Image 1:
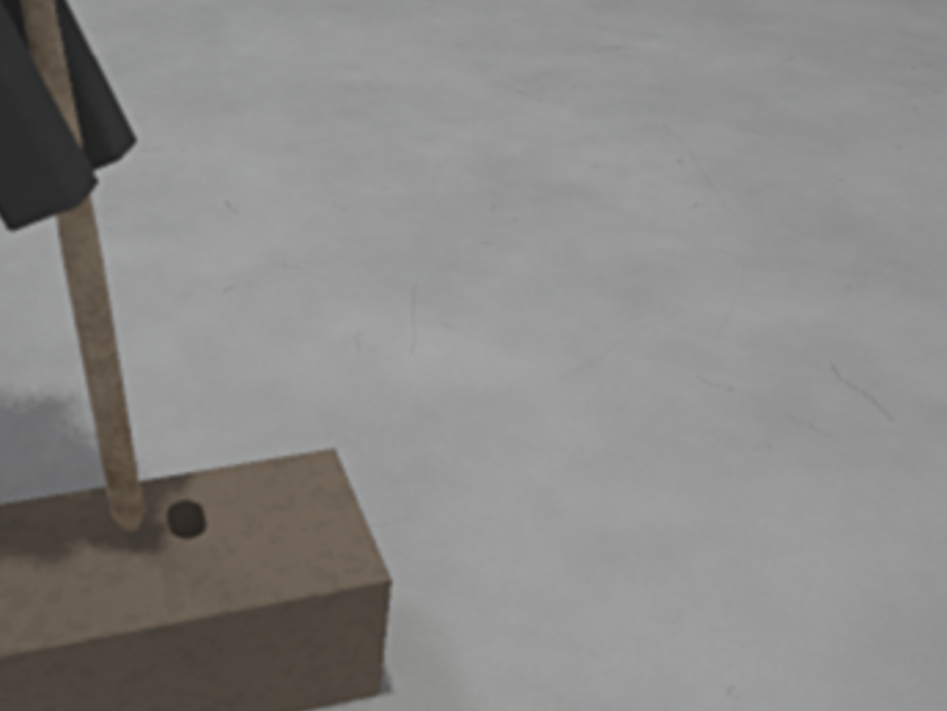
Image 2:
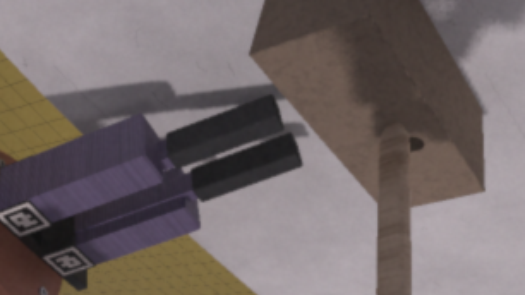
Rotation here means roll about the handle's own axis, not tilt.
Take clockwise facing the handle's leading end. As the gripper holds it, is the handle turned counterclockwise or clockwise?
Clockwise

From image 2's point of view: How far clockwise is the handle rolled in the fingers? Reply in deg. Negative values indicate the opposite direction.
-29

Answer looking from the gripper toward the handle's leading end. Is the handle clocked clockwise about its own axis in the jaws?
No
